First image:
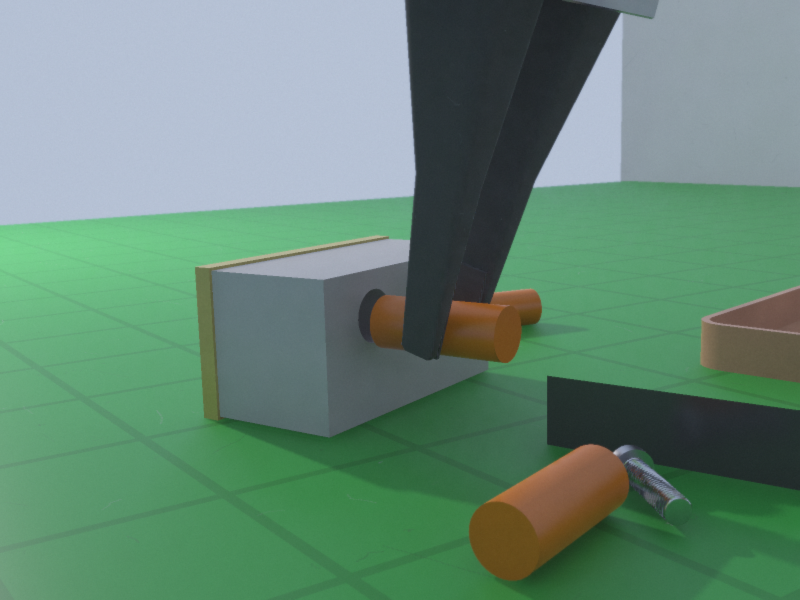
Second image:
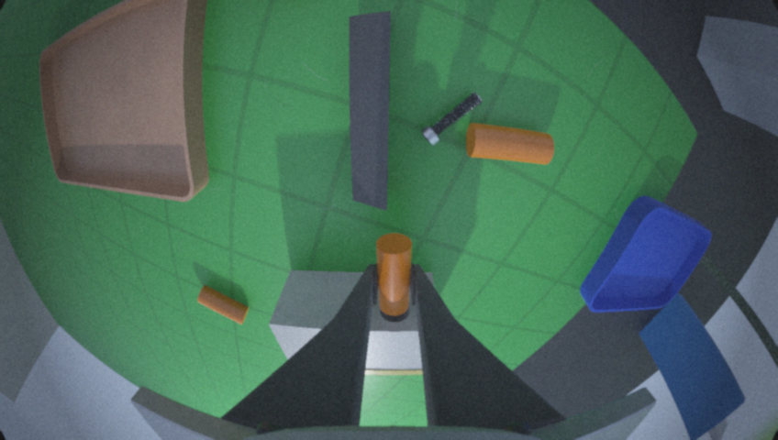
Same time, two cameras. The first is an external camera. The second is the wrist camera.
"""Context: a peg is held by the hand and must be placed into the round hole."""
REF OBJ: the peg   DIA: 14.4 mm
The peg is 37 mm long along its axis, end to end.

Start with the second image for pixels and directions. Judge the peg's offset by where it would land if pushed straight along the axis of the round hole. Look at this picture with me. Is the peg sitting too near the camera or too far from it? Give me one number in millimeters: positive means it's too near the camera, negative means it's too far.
-1.3 mm
